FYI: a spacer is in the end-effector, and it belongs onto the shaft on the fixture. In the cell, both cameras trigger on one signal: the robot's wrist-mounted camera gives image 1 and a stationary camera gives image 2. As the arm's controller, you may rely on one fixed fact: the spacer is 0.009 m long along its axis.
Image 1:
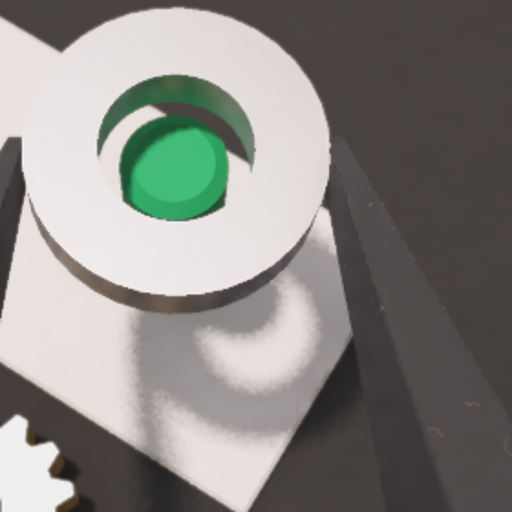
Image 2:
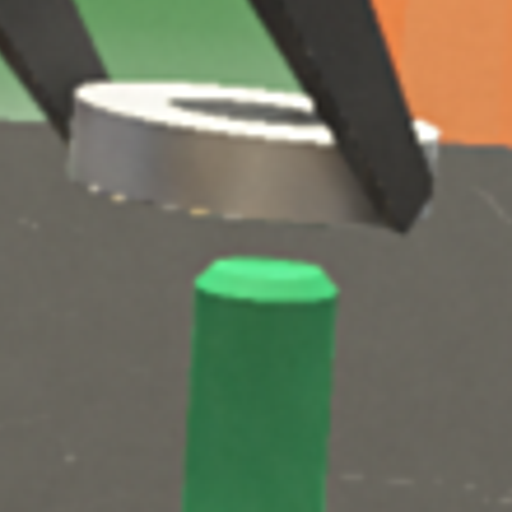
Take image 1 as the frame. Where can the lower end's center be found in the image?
(174, 171)
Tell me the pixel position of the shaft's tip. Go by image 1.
(174, 162)
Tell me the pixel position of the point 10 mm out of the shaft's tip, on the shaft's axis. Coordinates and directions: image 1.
(174, 138)
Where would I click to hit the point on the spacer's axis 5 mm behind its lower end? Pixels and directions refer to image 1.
(175, 157)
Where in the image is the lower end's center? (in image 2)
(248, 194)
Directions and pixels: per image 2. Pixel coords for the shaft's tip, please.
(267, 268)
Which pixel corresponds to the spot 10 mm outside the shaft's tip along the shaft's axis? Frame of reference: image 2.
(272, 176)
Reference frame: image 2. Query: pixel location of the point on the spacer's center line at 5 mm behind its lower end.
(253, 148)
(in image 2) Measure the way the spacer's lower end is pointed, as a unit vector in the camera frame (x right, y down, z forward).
[-0.11, 0.99, 0.00]
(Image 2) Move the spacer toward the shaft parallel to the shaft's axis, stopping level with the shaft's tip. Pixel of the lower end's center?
(243, 272)
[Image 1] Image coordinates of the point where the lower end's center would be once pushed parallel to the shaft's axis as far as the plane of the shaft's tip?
(174, 190)
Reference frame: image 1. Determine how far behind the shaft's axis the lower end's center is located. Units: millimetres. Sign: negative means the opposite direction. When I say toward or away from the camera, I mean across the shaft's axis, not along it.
-4.2
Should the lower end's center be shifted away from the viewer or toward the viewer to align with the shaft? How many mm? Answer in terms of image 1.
away, 4.2 mm
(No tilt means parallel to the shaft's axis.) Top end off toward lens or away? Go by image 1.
away
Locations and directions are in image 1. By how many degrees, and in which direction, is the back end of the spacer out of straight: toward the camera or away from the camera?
3°, away from the camera
